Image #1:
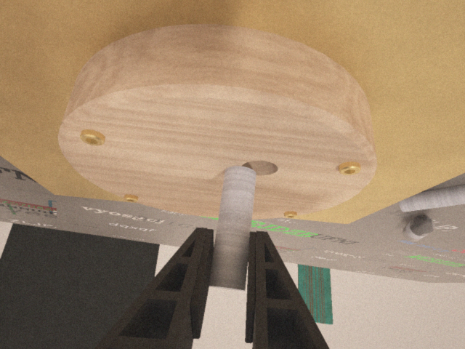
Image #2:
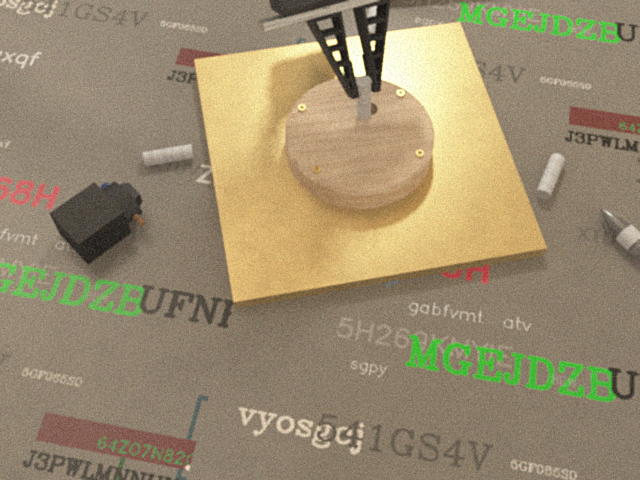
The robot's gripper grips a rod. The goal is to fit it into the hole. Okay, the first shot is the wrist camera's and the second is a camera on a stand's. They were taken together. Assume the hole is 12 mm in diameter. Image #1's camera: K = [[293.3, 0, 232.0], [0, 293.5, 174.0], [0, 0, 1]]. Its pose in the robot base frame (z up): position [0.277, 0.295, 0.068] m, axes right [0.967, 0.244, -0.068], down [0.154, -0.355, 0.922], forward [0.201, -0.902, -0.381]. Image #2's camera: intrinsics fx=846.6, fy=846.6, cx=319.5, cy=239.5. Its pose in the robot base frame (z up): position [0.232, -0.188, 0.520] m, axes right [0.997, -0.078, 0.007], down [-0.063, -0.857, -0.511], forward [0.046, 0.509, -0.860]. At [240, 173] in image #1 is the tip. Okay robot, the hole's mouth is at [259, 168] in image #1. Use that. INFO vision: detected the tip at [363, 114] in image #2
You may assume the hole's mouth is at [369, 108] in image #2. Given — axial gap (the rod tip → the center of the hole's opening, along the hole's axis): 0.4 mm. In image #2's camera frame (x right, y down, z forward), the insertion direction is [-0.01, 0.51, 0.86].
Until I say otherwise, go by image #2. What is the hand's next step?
Swing the rod's rear end 3° right, pivoting on its tip. Move the rod 4.0 mm right and 5.9 mm away from the camera. Then slide it straight in.
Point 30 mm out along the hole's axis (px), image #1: [256, 264]
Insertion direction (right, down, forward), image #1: [0.07, -0.92, 0.38]
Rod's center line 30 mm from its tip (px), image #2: [363, 87]
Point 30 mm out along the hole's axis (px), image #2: [372, 81]
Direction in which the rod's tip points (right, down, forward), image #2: [0.05, 0.51, 0.86]
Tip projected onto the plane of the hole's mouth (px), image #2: [363, 114]
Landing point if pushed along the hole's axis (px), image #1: [240, 171]
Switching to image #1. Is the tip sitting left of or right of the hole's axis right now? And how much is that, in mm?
Left, 6.2 mm
